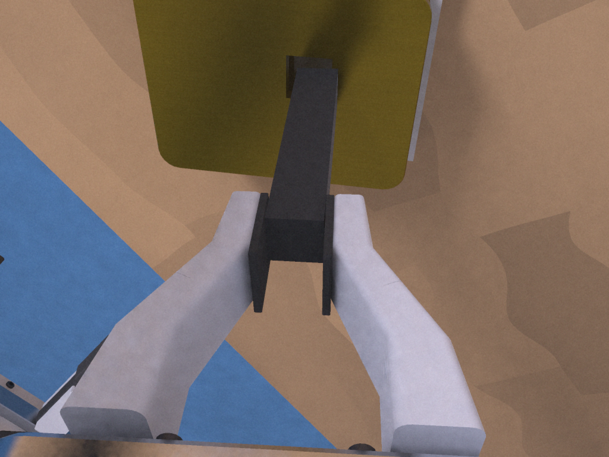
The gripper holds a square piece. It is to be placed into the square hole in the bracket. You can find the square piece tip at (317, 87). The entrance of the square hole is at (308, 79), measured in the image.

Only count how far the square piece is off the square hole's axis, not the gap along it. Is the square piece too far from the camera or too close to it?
Too far from the camera, by 1 mm.
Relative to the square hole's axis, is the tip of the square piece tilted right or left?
Left
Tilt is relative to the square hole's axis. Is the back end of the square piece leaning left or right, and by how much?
Right, 4°
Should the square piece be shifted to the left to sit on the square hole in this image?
Yes
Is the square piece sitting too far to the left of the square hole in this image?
No
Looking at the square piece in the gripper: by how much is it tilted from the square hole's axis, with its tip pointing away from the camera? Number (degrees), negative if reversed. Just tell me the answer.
-1
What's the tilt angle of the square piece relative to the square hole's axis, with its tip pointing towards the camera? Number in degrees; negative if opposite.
1
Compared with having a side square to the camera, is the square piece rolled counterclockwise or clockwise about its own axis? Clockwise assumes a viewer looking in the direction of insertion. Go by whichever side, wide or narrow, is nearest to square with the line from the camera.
Counterclockwise
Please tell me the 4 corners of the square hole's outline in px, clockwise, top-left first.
(286, 55), (332, 59), (329, 102), (286, 98)
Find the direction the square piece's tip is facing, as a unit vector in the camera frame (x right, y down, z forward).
[0.09, -0.66, 0.74]
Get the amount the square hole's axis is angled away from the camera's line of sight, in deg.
26
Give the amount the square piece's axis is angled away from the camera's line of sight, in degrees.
27
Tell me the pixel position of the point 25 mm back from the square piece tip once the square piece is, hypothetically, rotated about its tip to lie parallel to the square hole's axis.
(309, 116)
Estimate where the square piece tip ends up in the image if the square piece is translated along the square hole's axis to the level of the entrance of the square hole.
(318, 85)
